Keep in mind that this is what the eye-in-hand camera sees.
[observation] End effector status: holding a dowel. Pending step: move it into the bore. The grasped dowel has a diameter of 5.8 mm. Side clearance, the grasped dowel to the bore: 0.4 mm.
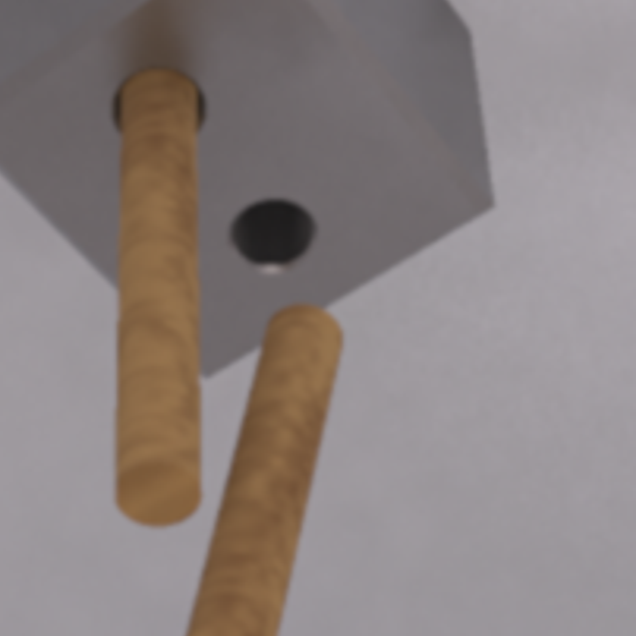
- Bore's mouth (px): [272, 236]
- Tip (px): [304, 337]
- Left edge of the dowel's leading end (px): [265, 336]
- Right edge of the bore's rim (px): [313, 233]
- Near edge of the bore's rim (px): [271, 202]
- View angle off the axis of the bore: 38 degrees
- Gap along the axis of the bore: 20.0 mm
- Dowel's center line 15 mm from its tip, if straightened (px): [312, 484]
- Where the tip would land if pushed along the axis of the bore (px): [294, 165]

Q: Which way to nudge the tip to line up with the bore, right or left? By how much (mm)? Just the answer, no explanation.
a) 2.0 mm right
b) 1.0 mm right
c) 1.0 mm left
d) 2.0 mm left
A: d

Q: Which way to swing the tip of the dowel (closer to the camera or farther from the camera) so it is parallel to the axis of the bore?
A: Closer

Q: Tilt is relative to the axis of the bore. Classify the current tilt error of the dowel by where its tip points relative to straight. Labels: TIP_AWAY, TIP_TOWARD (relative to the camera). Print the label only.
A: TIP_AWAY

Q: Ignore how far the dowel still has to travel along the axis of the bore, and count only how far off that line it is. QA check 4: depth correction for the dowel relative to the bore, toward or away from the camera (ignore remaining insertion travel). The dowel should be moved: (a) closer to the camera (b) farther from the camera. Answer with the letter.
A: b

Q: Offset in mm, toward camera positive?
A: 6.6 mm

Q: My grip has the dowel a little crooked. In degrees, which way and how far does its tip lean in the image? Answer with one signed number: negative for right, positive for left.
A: -10°
